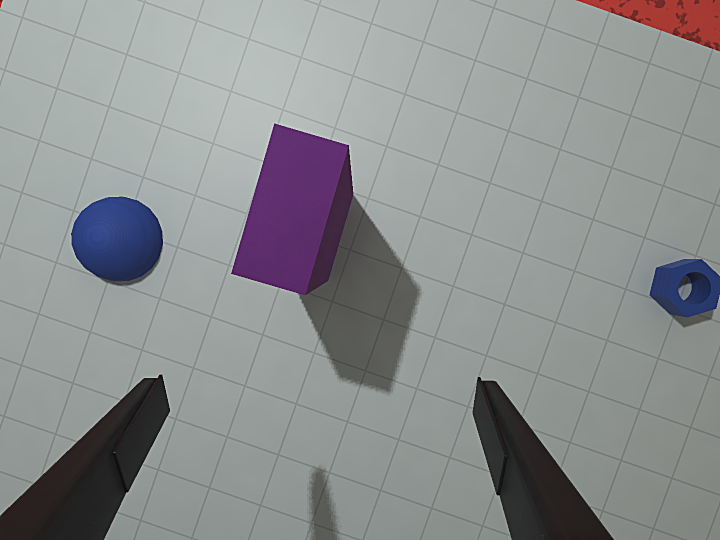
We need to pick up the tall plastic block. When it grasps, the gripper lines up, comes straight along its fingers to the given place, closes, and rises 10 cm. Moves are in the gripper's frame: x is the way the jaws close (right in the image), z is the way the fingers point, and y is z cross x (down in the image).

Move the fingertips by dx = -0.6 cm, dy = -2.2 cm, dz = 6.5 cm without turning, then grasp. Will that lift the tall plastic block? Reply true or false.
true
